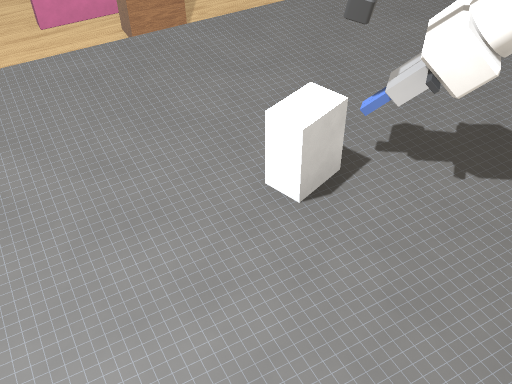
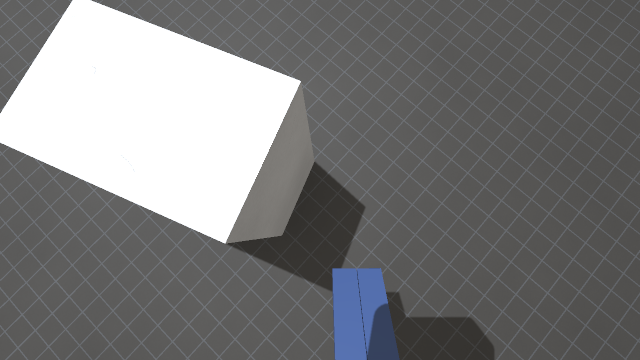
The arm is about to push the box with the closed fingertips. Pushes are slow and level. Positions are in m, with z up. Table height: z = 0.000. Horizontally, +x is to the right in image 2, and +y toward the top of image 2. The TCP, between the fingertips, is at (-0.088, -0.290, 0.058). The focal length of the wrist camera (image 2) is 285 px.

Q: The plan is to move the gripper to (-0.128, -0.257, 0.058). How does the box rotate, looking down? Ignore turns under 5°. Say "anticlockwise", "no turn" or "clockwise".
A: no turn

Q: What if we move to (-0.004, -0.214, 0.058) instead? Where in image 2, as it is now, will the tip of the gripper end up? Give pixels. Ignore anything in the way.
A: (573, 69)
